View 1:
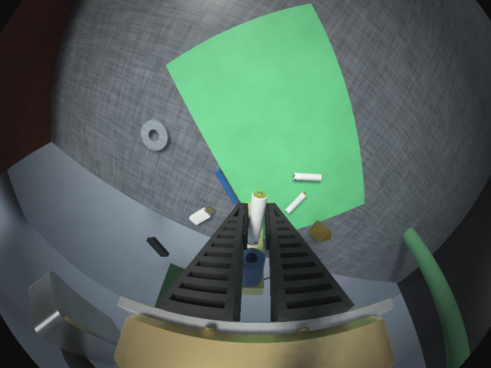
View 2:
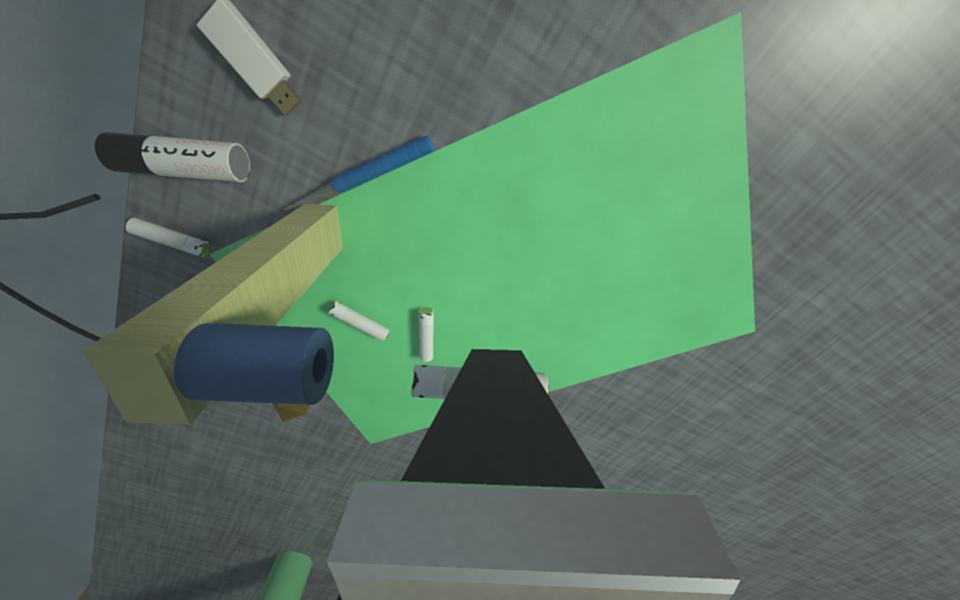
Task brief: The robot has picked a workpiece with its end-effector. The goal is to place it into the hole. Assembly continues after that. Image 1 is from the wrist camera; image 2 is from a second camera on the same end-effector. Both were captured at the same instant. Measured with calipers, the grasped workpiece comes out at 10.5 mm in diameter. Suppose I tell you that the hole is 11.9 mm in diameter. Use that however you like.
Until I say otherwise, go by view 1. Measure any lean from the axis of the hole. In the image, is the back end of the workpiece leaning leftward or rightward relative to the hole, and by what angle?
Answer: Rightward, 5°
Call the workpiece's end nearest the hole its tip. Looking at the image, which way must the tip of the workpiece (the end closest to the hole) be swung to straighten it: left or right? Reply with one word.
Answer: right
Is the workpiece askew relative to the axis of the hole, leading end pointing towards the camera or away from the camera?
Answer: towards
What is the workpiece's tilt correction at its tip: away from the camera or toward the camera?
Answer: The tip needs 4° away from the camera.
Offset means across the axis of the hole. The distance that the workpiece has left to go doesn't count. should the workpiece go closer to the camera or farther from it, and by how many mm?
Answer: farther from the camera, 6 mm
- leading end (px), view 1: (252, 241)
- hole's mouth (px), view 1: (251, 257)
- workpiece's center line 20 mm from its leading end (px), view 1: (255, 222)
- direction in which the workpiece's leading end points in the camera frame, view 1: [-0.10, 0.90, 0.42]
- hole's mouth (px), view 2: (320, 365)
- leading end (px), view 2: (412, 380)
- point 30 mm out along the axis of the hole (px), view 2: (409, 369)
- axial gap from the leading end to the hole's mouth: 32 mm
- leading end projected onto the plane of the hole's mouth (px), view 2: (313, 376)
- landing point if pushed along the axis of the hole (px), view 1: (251, 262)
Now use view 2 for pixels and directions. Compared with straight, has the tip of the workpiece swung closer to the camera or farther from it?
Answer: closer
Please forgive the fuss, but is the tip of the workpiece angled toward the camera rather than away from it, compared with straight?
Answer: Yes
